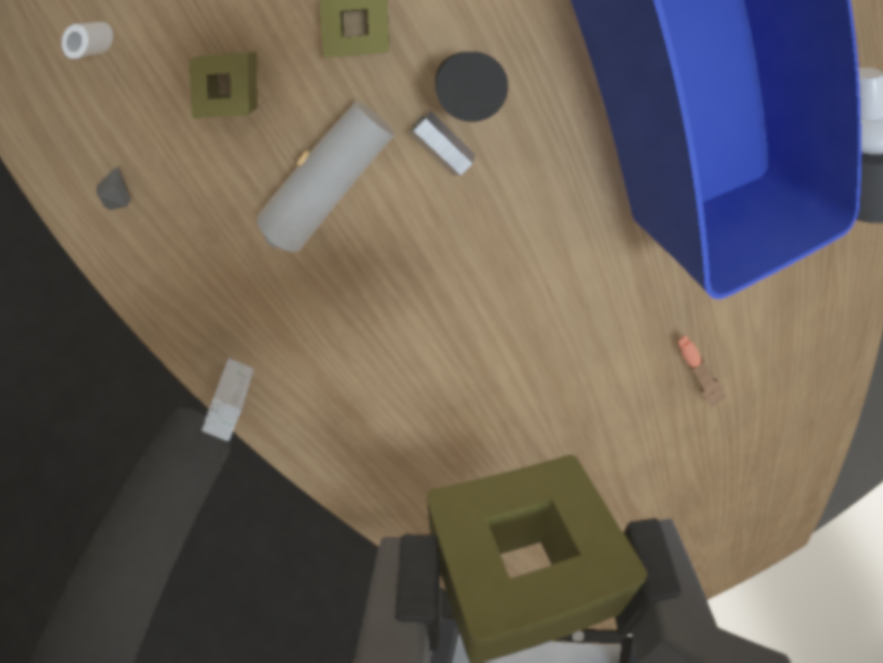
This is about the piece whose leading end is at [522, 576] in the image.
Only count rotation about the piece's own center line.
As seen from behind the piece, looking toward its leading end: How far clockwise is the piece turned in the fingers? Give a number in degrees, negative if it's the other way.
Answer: -15

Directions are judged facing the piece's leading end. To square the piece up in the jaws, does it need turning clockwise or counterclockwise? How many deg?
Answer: counterclockwise, 15 degrees

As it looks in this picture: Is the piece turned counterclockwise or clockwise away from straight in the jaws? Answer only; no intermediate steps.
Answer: counterclockwise

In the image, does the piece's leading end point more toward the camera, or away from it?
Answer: away

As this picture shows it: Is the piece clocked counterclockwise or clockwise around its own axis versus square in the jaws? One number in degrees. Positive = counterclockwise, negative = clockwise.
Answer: 15
